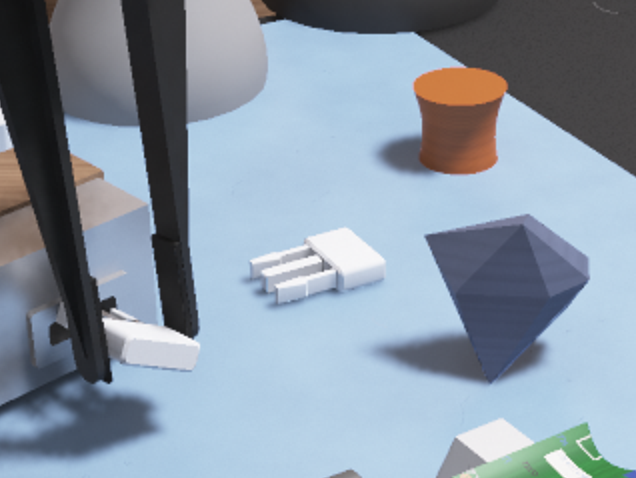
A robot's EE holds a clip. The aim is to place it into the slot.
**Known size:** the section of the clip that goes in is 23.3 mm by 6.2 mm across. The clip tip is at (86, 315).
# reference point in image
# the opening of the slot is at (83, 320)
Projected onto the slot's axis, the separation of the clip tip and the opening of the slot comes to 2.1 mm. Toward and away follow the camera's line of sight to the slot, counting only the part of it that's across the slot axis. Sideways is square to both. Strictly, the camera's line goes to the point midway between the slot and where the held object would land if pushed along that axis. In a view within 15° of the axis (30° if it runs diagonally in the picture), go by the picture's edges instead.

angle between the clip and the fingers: 90°
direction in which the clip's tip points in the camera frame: [-0.62, -0.24, 0.75]
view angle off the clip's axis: 38°
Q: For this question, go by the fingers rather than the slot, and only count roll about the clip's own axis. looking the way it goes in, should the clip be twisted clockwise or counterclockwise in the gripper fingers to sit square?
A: counterclockwise
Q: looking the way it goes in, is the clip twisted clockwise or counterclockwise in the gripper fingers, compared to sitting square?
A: clockwise
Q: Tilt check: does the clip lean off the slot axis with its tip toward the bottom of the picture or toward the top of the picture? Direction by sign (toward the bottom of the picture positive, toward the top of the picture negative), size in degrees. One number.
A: 3
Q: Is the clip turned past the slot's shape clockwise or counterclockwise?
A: clockwise
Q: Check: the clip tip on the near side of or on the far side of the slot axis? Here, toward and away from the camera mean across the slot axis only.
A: near side
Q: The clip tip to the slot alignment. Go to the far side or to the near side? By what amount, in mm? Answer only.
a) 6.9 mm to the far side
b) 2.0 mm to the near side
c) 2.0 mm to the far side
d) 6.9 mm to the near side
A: c
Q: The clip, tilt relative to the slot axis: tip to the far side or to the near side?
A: far side
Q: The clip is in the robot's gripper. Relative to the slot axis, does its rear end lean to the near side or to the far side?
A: near side
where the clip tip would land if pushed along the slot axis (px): (82, 313)
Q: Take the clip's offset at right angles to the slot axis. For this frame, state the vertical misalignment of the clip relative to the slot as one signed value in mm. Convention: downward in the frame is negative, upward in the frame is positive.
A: +1.7 mm
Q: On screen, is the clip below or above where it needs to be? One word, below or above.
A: above
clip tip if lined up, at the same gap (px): (87, 323)
